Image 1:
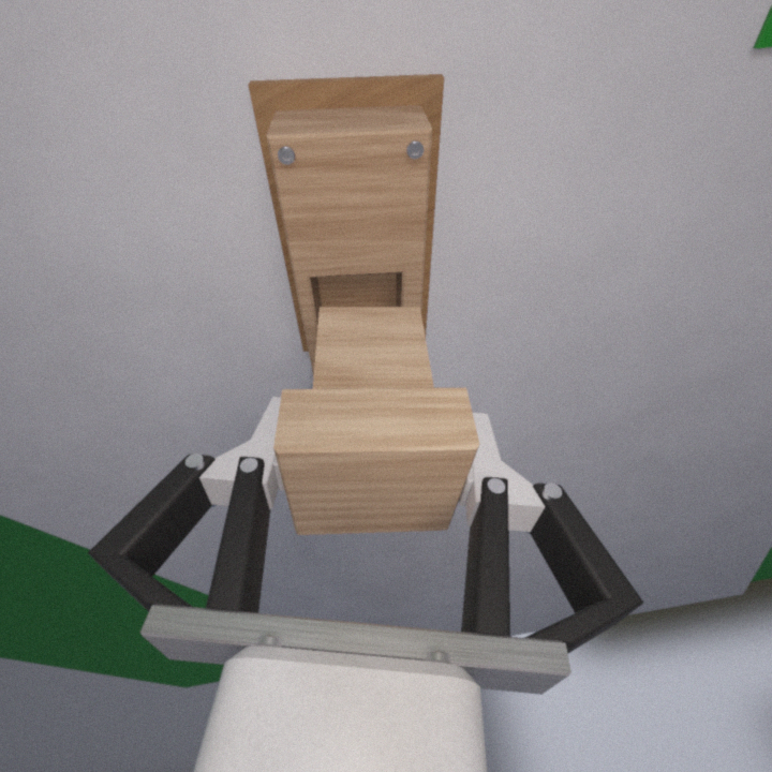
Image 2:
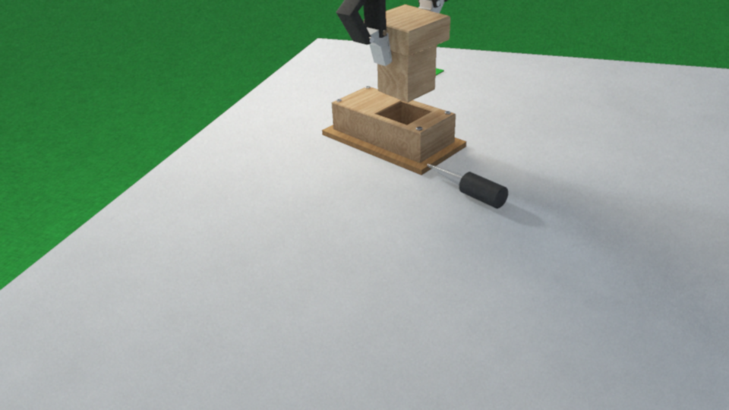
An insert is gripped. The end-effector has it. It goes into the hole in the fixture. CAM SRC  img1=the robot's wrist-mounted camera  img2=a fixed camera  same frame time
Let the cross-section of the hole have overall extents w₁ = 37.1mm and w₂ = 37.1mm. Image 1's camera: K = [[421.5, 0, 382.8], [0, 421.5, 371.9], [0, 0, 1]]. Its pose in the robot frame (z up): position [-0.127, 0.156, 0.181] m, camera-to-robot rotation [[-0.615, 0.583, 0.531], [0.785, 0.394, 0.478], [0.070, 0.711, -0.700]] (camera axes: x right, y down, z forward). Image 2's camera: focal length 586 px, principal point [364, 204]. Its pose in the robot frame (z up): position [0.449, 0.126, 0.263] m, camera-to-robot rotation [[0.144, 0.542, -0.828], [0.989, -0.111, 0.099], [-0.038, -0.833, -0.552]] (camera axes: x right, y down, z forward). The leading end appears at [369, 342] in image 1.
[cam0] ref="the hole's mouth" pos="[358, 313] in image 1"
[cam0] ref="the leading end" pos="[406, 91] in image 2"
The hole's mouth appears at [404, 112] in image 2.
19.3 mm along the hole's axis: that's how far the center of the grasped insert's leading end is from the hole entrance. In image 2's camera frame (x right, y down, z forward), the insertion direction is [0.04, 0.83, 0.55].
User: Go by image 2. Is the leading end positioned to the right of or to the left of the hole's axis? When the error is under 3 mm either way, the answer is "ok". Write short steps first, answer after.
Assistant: Leading end at [406, 91], hole at [404, 112]
Gap along the axis ≈ 19.3 mm
Pushed straight in, it lands at [406, 110]
Its miss has a component of 2.3 px to the right
Scale that way ≈ 1.09 px/mm
Offset = 2.3 / 1.09 = 2.1 mm
Answer: ok

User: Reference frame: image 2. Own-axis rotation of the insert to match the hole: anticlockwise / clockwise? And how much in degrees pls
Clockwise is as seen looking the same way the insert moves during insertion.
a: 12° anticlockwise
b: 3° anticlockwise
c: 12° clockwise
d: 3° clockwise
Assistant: b

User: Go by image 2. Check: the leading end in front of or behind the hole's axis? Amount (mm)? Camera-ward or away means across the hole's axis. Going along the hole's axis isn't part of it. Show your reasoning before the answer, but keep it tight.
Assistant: Image 2: leading end at [406, 91], hole at [404, 112]
Image 1: leading end at [369, 342], hole at [358, 313]
Let g be the gap along the axis, d the offset away from image 2's camera, and s the offset to the right in image 2
s ≈ 2.1 mm
In image 2 it looks 18.7 mm out along the axis: 0.91 g + 0.42 d = 18.7
In image 1 it looks 11.5 mm out along the axis: 0.61 g - 0.52 d + 0.6 s = 11.5
Solving: g = 19.2 mm, d = 2.9 mm
Answer: behind, 2.9 mm

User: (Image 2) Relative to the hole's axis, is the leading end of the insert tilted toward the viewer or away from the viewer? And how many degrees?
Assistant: away, 2°

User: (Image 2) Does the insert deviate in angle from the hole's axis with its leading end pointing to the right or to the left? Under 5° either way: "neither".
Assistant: neither
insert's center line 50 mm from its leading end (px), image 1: [373, 448]
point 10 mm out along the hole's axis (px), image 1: [359, 328]
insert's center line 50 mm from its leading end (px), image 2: [406, 36]
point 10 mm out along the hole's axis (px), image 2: [404, 101]
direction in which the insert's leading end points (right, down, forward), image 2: [0.03, 0.82, 0.58]
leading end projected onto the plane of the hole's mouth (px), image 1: [367, 312]
